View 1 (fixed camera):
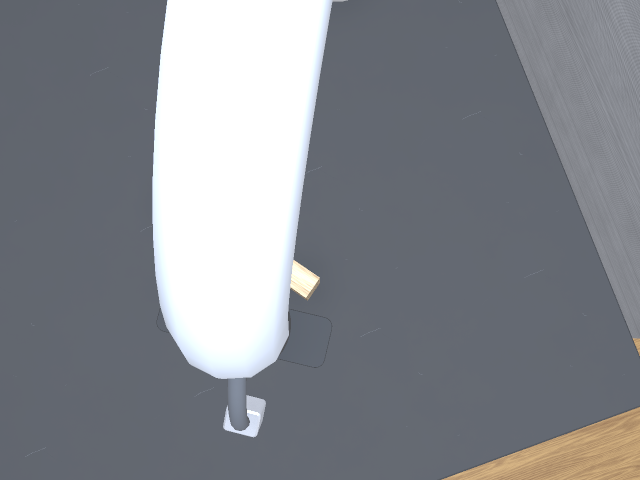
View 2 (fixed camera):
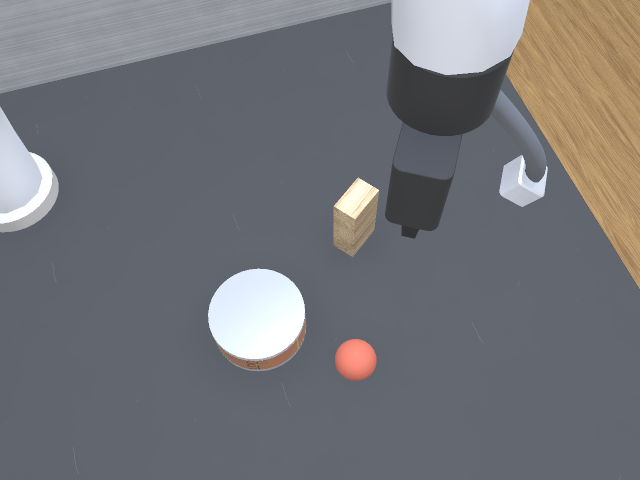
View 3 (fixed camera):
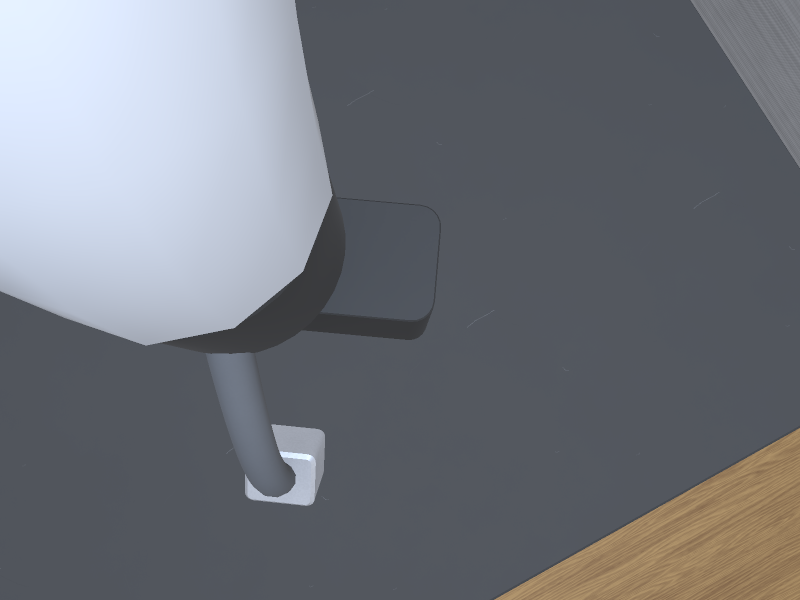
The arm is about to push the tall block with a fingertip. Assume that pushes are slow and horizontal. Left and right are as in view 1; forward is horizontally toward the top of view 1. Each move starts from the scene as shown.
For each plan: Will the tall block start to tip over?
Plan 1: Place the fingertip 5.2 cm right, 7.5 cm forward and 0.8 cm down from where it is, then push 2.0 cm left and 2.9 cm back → Yes.
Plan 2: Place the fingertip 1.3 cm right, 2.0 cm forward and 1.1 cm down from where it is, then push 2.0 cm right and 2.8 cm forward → Yes.
